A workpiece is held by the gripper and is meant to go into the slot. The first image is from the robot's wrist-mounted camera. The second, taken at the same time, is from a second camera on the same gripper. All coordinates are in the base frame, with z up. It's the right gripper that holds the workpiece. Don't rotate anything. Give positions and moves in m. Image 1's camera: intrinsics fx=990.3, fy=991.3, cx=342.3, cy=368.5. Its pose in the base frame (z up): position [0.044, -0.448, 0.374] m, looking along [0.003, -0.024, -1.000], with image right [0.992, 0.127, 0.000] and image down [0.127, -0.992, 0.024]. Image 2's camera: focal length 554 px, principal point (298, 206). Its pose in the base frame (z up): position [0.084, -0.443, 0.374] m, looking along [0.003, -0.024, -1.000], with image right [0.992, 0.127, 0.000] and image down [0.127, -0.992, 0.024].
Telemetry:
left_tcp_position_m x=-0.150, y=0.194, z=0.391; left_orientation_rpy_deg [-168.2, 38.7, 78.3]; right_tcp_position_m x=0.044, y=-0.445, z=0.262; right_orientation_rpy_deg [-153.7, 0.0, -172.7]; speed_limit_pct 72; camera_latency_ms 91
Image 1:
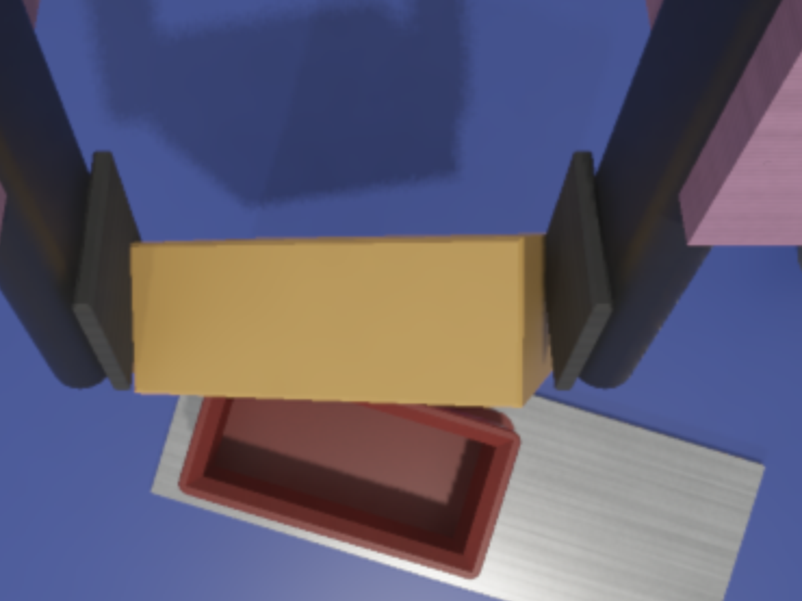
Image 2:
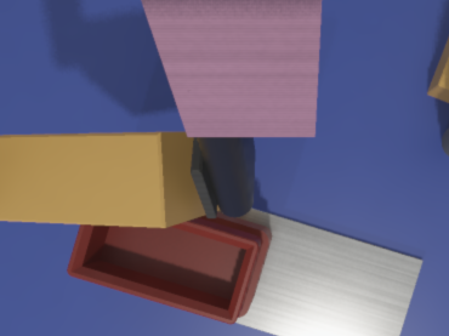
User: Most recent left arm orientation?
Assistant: [-168.2, 38.7, 78.3]
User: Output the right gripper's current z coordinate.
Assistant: 0.262 m
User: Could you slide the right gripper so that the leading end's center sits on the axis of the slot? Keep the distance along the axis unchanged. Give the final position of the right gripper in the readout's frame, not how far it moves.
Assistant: x=0.040, y=-0.472, z=0.262
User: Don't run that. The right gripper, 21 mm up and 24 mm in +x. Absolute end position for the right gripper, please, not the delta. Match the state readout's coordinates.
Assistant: x=0.068, y=-0.445, z=0.283
